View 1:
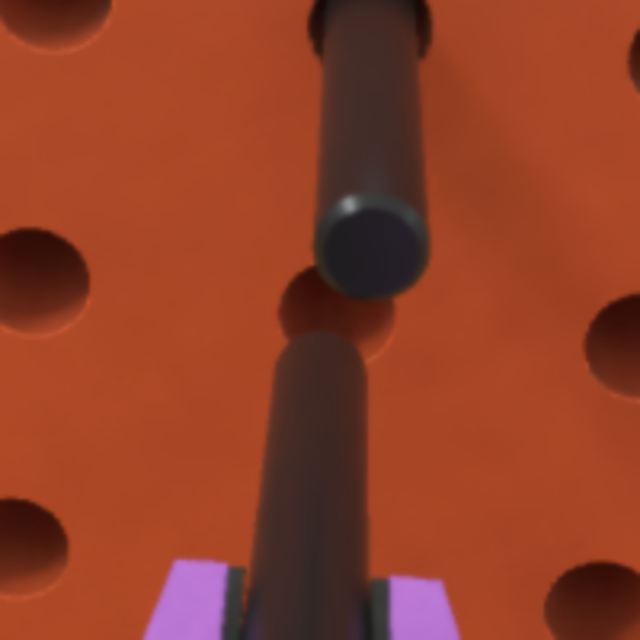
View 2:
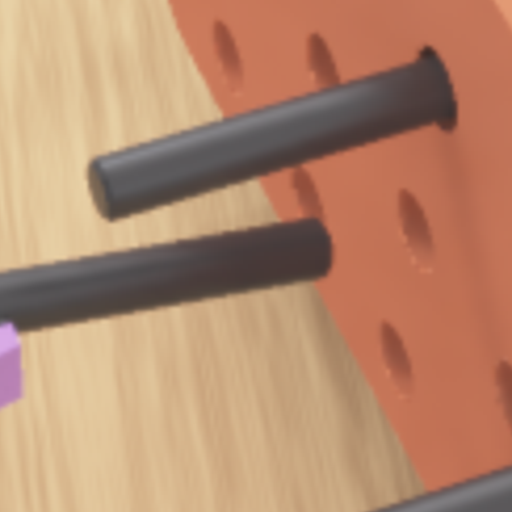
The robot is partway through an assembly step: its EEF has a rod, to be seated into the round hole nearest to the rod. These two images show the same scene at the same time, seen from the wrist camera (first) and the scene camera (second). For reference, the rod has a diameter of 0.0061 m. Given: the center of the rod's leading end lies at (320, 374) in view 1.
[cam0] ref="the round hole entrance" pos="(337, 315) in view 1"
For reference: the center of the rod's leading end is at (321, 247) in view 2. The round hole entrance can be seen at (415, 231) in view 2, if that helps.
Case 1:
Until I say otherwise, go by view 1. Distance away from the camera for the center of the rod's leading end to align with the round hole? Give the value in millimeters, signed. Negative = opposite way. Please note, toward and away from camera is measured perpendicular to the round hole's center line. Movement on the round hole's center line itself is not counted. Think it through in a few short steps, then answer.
View 1: tip at (320, 374), round hole at (337, 315)
View 2: tip at (321, 247), round hole at (415, 231)
Let g be the gap along the axis, d the offset away from view 1's camera, and s the offset to the right in view 1
s ≈ -1.0 mm
In view 1 it looks 3.8 mm out along the axis: 0.47 g + 0.88 d + 0.01 s = 3.8
In view 2 it looks 9.0 mm out along the axis: 0.95 g + 0.26 d - 0.2 s = 9.0
Solving: g = 9.5 mm, d = -0.7 mm
=> 0.7
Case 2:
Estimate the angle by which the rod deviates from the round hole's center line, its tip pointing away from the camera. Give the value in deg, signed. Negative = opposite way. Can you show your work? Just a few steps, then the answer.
If it were straight, the rod would be seen about 29° from end-on
It's seen about 19° from end-on
Its back end leans 29 - 19 = 10° closer to the camera, so its tip points farther from the camera
=> 10
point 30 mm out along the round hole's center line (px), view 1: (330, 569)
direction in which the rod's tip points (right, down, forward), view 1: [0.04, -0.10, 0.99]
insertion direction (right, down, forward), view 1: [0.04, -0.28, 0.96]
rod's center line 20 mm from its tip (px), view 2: (132, 280)
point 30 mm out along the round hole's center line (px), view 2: (128, 320)
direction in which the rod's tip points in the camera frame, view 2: [0.92, -0.14, 0.37]
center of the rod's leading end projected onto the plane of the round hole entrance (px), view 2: (411, 219)
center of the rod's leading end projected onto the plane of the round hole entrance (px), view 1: (323, 305)
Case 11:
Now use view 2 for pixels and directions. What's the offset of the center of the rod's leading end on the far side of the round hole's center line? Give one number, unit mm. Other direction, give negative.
0.0
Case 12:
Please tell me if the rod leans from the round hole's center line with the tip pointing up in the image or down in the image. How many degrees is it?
6 deg down
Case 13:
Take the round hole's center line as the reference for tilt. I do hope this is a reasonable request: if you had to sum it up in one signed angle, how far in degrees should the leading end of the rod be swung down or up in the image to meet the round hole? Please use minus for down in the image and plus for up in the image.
+6°
